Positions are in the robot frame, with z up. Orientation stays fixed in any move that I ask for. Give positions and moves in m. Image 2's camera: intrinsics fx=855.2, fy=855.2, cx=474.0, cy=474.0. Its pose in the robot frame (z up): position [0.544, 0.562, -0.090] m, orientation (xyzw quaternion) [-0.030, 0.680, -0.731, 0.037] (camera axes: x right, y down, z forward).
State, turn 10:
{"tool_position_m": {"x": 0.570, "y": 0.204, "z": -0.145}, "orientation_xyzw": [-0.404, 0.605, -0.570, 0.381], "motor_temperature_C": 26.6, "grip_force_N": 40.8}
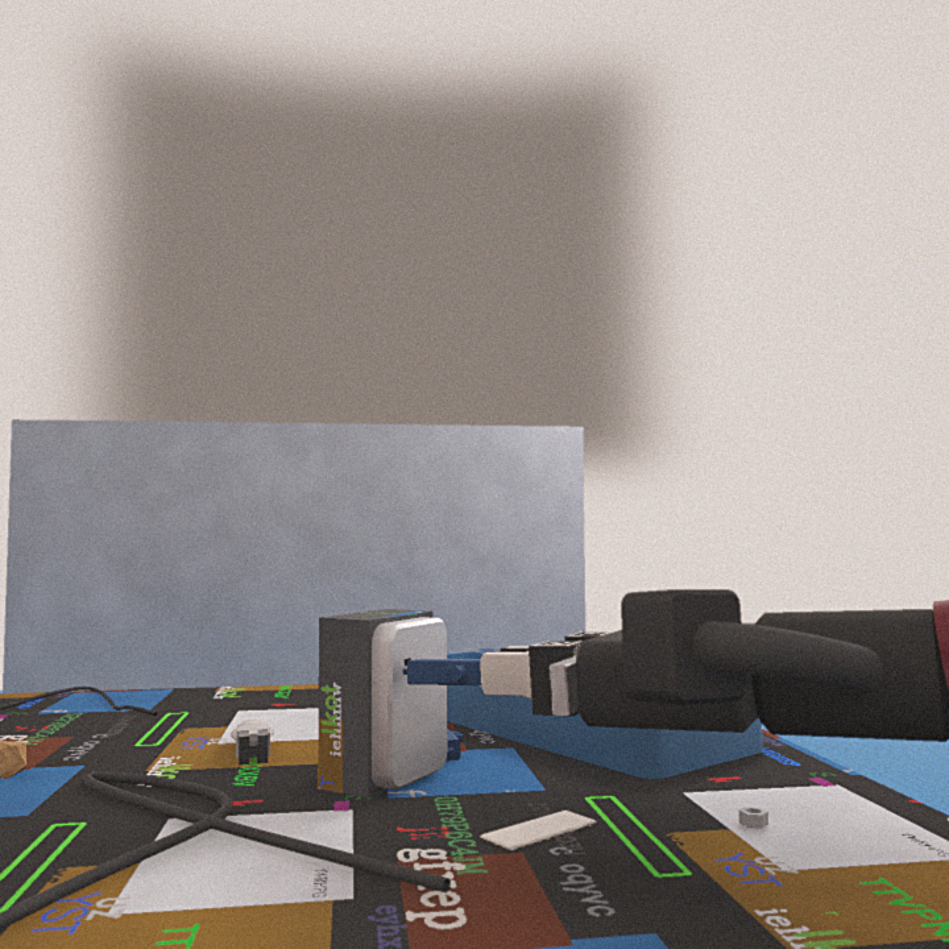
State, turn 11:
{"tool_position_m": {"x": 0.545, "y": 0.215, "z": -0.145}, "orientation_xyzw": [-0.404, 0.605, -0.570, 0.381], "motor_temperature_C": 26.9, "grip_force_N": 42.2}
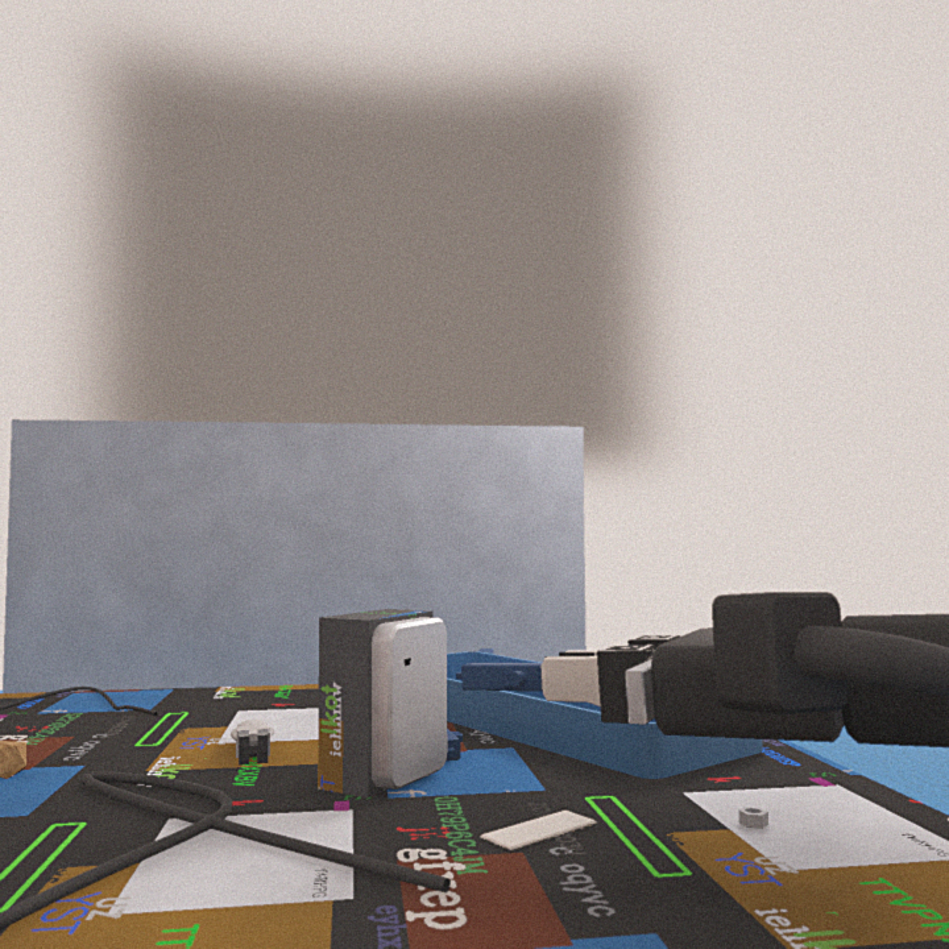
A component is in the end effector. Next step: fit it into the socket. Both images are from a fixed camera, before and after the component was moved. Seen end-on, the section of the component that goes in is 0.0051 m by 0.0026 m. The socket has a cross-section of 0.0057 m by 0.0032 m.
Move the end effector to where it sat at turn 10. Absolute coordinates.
{"x": 0.570, "y": 0.204, "z": -0.145}
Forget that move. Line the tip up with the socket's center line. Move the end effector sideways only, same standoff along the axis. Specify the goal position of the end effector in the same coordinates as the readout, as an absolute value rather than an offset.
{"x": 0.543, "y": 0.210, "z": -0.142}
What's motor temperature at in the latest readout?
26.9 C
